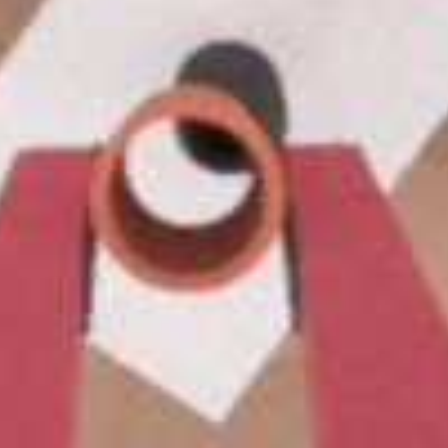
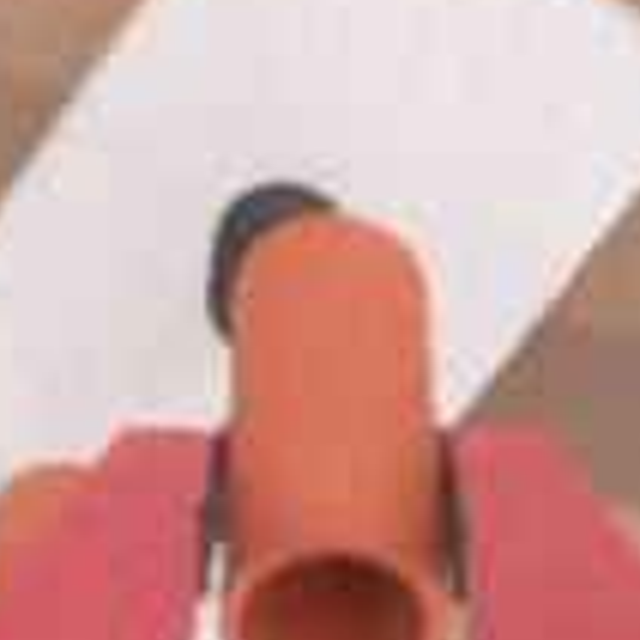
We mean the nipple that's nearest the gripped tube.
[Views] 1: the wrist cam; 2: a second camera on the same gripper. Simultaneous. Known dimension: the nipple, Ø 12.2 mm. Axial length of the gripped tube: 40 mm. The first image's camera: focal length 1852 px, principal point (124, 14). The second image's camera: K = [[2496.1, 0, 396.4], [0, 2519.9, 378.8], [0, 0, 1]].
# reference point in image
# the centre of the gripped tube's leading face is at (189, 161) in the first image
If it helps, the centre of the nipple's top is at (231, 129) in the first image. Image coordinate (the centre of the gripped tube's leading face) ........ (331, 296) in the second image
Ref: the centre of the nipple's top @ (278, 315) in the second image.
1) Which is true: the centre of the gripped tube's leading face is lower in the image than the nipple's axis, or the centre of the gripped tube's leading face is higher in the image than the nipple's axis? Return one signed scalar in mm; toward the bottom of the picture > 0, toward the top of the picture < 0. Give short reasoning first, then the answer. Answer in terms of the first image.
Leading end at (189, 161), nipple at (231, 129)
Gap along the axis ≈ 2.3 mm
Pushed straight on, it lands at (189, 155)
Its miss has a component of 26.0 px toward the bottom of the picture
Scale that way ≈ 9.56 px/mm
Offset = 26.0 / 9.56 = 2.7 mm
So: 2.7
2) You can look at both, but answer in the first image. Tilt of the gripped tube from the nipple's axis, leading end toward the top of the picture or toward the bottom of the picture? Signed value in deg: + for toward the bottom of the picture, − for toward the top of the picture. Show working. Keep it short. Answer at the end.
Leading end at (189, 161)
30 mm back along its center line: (188, 186)
If it were straight, that would be at (191, 256)
The difference has a component of 68.4 px toward the top of the picture
At about 11.4 px/mm, that's 68.4 / 11.4 = 6.0 mm
Its rear end leans asin(6.0 / 30) = 12° that way, so its leading end points toward the bottom of the picture
So: 12
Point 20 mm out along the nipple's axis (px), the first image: (237, 185)
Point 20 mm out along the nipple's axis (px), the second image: (272, 418)
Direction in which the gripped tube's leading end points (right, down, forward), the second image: [-0.03, -0.57, 0.82]
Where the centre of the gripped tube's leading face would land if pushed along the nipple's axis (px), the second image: (331, 285)
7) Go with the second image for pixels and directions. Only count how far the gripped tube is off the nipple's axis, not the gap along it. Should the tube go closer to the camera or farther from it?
Farther
